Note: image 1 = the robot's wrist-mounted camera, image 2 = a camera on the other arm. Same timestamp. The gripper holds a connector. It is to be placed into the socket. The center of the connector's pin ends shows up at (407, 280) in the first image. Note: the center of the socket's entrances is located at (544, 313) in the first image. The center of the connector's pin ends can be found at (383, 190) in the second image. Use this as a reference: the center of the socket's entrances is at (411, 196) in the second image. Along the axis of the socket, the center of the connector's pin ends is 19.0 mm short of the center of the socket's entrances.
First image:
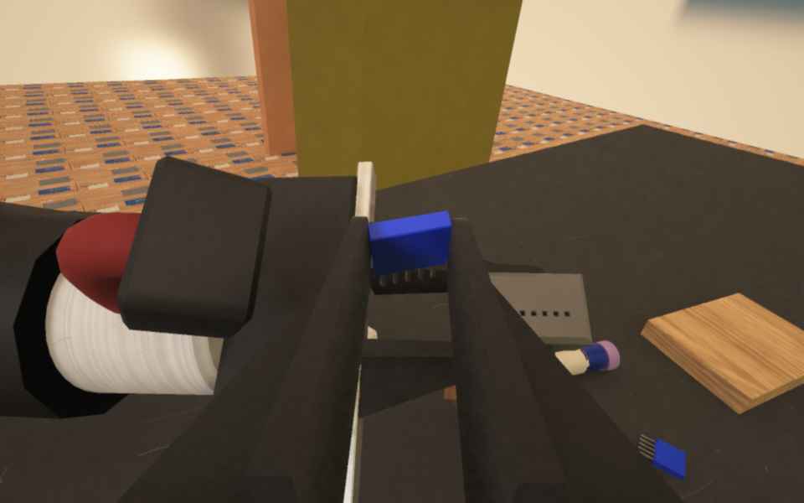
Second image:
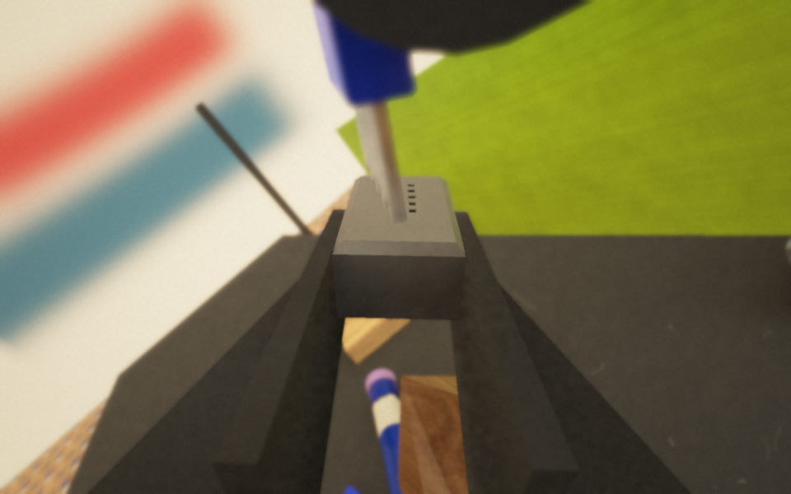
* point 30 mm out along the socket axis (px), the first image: (585, 286)
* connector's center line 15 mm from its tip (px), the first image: (408, 251)
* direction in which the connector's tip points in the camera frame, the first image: [-0.01, 0.53, 0.85]
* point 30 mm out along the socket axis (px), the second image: (417, 39)
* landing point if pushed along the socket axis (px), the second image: (384, 338)
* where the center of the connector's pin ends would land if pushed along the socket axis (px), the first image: (407, 298)
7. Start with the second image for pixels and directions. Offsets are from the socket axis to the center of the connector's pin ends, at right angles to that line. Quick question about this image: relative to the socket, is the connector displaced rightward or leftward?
It's displaced leftward.
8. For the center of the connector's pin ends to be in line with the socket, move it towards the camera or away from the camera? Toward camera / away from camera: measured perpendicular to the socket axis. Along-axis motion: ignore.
away
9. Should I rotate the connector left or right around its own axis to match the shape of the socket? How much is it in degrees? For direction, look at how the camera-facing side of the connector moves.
13 degrees left
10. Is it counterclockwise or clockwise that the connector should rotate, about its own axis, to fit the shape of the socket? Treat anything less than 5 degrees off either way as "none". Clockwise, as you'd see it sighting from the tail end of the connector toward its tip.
clockwise
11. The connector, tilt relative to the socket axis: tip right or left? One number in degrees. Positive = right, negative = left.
+10
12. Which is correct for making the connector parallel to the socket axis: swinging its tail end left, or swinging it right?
right
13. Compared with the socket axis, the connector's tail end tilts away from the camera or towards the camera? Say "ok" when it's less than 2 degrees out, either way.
ok
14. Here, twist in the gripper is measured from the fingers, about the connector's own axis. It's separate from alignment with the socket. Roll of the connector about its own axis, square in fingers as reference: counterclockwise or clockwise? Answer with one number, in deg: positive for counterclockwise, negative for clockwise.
+13
